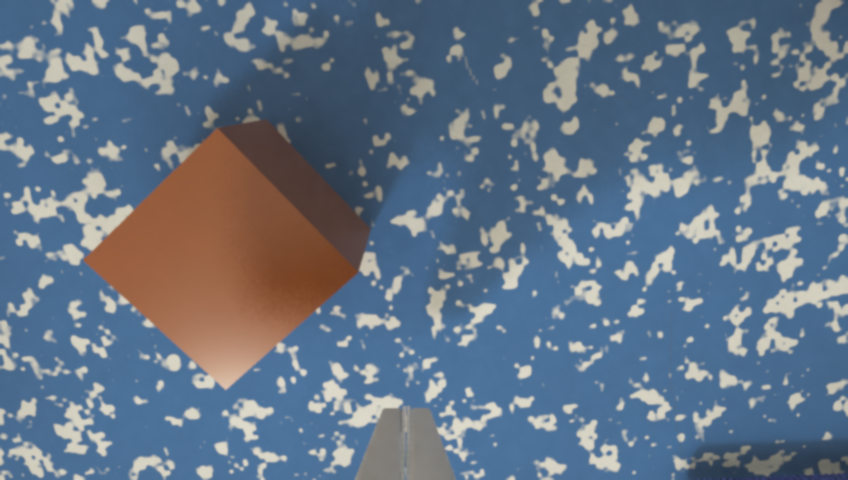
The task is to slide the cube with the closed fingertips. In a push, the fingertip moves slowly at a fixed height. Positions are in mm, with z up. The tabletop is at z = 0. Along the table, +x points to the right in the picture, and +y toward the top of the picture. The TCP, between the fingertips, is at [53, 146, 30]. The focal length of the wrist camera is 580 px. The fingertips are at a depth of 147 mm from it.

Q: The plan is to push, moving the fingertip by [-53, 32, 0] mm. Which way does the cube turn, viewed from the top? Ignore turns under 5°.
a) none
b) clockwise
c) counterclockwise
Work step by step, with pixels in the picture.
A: The push goes from [406, 421] to [181, 305].
In the picture, it goes mostly left.
The center of mass is at [247, 242]. Projected to the push's height, it's at [237, 252].
The push's line passes below the center of mass.
Pushing left, below the center of mass, turns it clockwise.
Answer: b

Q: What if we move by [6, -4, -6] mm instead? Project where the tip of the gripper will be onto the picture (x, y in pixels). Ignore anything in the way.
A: [428, 422]

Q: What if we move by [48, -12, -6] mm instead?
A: [584, 446]

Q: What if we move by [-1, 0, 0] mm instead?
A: [400, 421]

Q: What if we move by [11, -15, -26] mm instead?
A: [445, 417]
